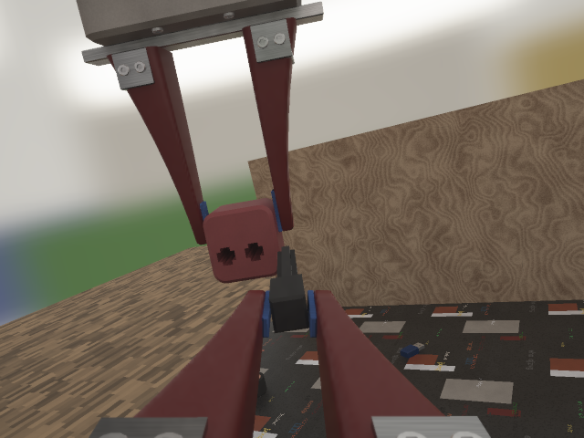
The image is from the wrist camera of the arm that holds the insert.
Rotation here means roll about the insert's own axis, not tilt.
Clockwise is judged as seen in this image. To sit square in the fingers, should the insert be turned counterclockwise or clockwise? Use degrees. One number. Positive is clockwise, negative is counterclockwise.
8.4
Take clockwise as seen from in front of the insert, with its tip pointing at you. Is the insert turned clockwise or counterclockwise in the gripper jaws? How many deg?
Clockwise, 8.4°
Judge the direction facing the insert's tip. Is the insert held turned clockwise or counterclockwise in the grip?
Clockwise
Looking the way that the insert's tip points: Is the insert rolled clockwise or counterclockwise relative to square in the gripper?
Counterclockwise
